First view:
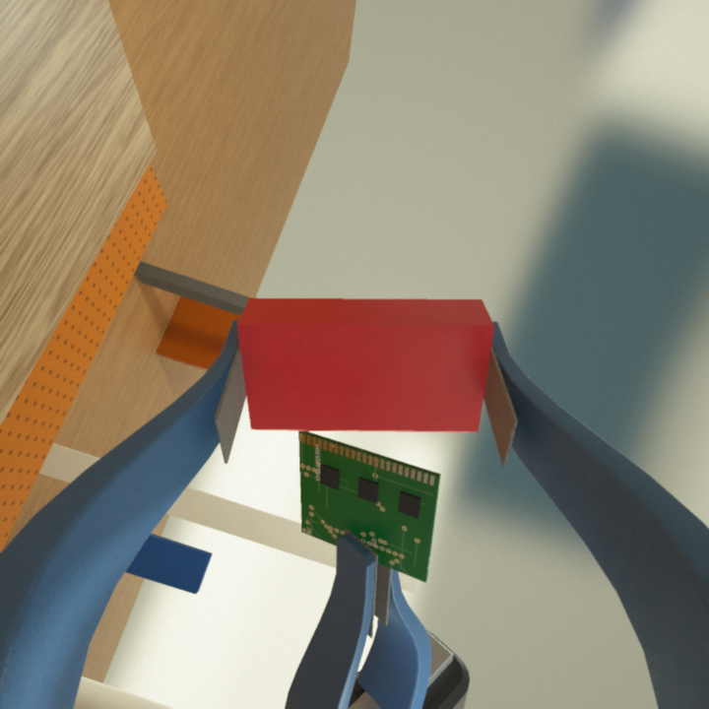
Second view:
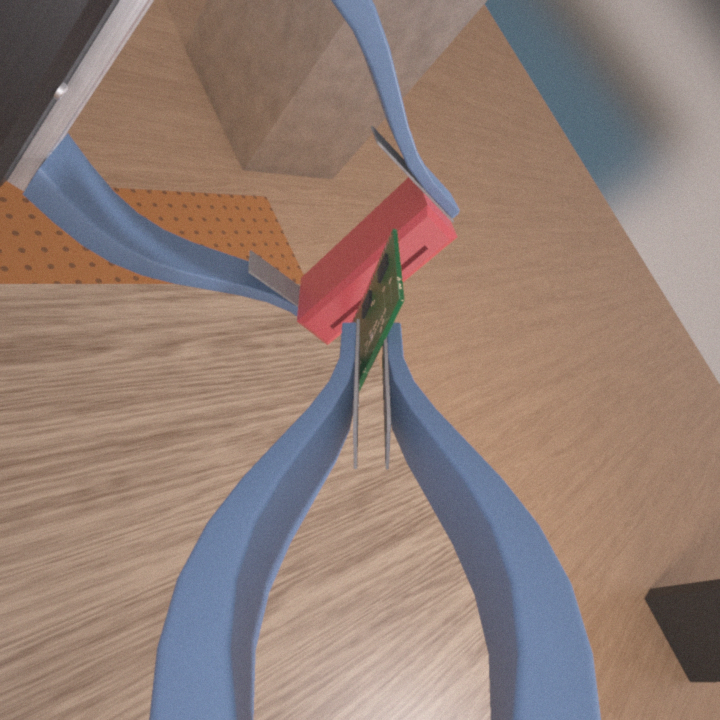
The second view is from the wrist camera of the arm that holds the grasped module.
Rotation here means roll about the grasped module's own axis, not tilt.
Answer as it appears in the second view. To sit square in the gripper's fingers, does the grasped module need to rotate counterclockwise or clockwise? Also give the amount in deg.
20.8° counterclockwise
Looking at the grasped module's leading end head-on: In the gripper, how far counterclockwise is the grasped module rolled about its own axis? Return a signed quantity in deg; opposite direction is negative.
20.8
